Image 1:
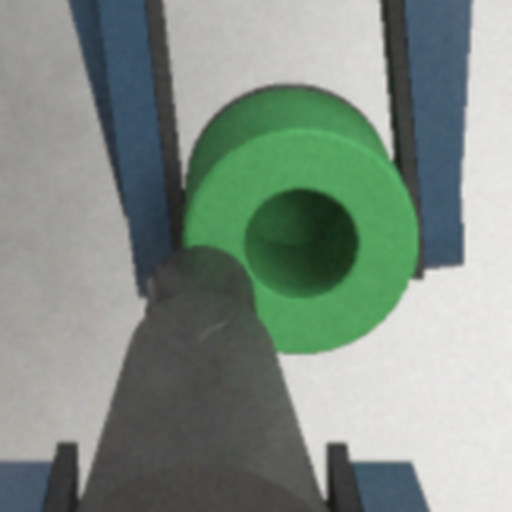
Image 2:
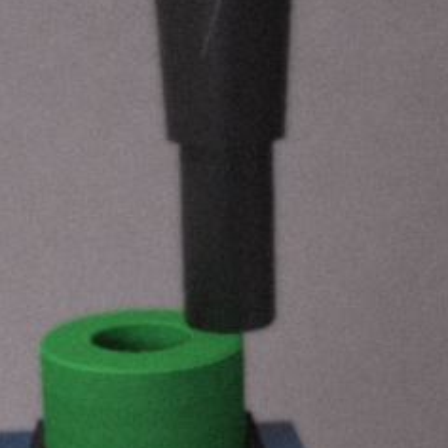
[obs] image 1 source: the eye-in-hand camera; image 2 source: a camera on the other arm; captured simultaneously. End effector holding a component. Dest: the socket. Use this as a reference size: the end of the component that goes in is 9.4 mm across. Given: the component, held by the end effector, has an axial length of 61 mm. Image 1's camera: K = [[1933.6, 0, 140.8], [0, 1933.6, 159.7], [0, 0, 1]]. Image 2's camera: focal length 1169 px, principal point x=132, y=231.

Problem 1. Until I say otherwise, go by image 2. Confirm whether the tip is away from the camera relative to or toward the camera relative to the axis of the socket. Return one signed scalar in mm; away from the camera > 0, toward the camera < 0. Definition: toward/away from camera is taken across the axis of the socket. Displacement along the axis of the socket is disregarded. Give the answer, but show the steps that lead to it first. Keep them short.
Image 2: tip at x=229, y=320, socket at x=141, y=336
Image 1: tip at x=200, y=296, socket at x=300, y=244
Let g be the gap along the axis, d the offset away from image 2's camera, and s the offset to the right in image 2
s ≈ 8.9 mm
In image 2 it looks 1.2 mm out along the axis: 0.95 g + 0.3 d - 0.01 s = 1.2
In image 1 it looks 2.6 mm out along the axis: 0.26 g + 0.96 d - 0.14 s = 2.6
Solving: g = 0.1 mm, d = 4.0 mm
Answer: 4.0

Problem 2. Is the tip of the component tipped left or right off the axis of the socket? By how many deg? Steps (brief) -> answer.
Tip at x=229, y=320
30 mm back along its center line: x=223, y=21
If it were straight, that would be at x=223, y=21
The difference has a component of 0.0 px right
At about 10.43 px/mm, that's 0.0 / 10.43 = 0.0 mm
Its tail end leans asin(0.0 / 30) = 0° that way
Answer: 0°

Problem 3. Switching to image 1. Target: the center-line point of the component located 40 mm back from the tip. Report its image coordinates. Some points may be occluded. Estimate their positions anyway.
x=201, y=466

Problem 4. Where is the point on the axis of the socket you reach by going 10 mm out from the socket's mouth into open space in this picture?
x=307, y=276

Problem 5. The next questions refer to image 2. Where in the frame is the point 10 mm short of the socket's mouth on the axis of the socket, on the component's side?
x=137, y=237

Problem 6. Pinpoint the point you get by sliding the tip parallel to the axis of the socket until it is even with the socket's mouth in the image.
x=230, y=322

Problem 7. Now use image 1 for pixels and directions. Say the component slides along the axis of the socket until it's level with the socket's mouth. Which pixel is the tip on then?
x=200, y=295
